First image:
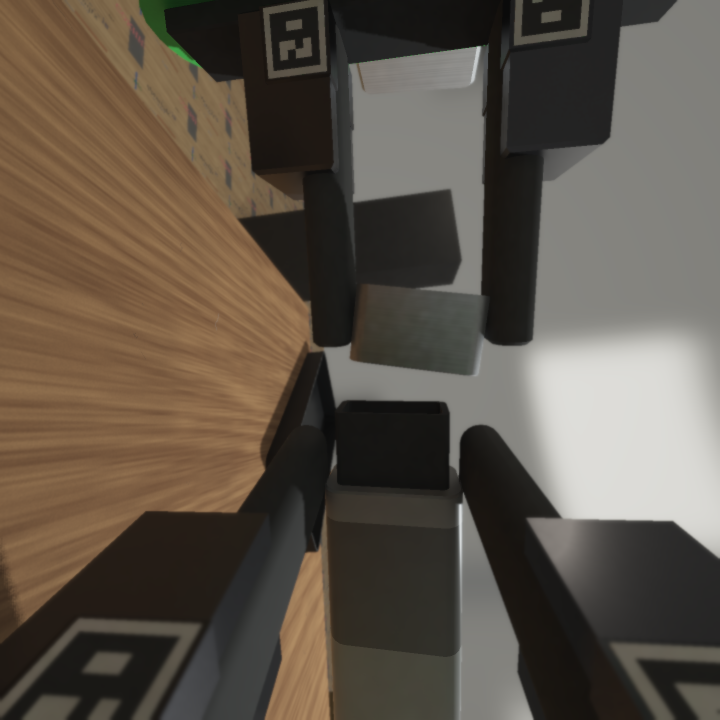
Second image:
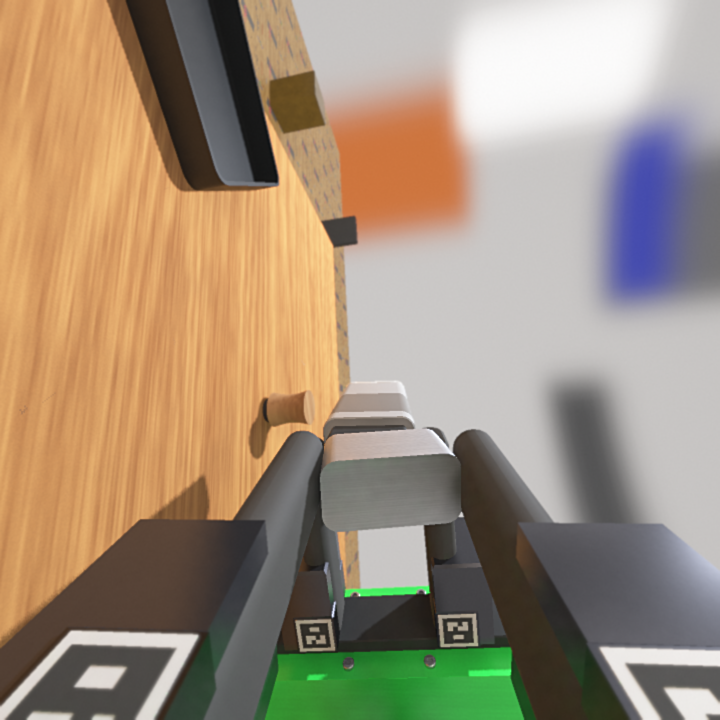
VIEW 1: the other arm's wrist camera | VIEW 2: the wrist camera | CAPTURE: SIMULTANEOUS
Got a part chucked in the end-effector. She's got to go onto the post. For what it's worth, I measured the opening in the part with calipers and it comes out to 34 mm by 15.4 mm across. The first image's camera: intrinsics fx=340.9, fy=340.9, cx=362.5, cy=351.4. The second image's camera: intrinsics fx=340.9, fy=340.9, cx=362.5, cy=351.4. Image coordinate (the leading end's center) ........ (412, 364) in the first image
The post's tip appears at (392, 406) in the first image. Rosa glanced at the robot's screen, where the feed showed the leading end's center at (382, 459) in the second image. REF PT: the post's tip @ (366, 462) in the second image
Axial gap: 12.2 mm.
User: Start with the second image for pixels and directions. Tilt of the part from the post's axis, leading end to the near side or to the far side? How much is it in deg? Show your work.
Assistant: Leading end at (382, 459)
20 mm back along its center line: (391, 488)
If it were straight, that would be at (381, 488)
The difference has a component of 1.5 px to the near side
At about 3.44 px/mm, that's 1.5 / 3.44 = 0.4 mm
Its tail end leans asin(0.4 / 20) = 1° that way, so its leading end points to the far side
So: 1 degree to the far side

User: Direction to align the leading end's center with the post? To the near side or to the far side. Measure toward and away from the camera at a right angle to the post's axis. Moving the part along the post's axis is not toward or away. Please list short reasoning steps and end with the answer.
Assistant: The second image: leading end at (382, 459), post at (366, 462)
The first image: leading end at (412, 364), post at (392, 406)
Let g be the gap along the axis, d the offset away from the second image's camera, and s the offset to the right in the second image
s ≈ 5.5 mm
In the second image it looks -1.6 mm out along the axis: 0.4 g + 0.92 d - 0.05 s = -1.6
In the first image it looks 13.3 mm out along the axis: 0.96 g - 0.27 d - 0.05 s = 13.3
Solving: g = 12.2 mm, d = -6.8 mm
So: Far side

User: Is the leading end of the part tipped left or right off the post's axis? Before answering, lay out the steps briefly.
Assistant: Leading end at (382, 459)
20 mm back along its center line: (391, 488)
If it were straight, that would be at (381, 488)
The difference has a component of 9.2 px right
At about 3.6 px/mm, that's 9.2 / 3.6 = 2.6 mm
Its tail end leans asin(2.6 / 20) = 7° that way, so its leading end points left
So: Left

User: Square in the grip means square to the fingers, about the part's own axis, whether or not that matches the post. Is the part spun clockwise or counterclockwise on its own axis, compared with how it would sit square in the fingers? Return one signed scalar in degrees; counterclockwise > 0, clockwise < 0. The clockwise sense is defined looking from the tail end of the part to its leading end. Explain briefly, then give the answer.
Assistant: Across its leading end, its midline runs from (324, 463) to (438, 455)
Square in the fingers, that would run from (324, 462) to (438, 456)
So it's rolled about 1° counterclockwise
So: +1

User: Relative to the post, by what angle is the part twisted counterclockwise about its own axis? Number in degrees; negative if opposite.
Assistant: 0

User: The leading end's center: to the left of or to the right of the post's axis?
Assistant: Right

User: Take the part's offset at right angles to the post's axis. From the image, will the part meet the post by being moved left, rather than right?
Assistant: Yes

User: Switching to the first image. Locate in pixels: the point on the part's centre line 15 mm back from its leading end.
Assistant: (418, 316)

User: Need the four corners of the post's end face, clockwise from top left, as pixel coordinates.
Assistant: (343, 399), (445, 401), (450, 415), (333, 412)

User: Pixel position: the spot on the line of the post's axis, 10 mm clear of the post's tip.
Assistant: (391, 374)

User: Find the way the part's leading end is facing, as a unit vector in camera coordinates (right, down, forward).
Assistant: [-0.10, 0.99, 0.13]

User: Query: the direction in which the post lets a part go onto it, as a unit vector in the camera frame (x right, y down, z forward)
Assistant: [0.02, 0.99, 0.12]

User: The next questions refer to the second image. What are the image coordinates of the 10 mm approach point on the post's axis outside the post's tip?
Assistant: (365, 474)

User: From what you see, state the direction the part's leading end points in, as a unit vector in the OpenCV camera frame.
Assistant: [-0.07, -0.08, 0.99]

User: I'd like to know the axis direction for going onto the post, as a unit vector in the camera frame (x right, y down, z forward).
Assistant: [0.06, -0.09, 0.99]

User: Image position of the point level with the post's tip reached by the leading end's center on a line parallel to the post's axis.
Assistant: (382, 446)

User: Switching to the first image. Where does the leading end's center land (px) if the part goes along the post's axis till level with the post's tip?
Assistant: (412, 401)
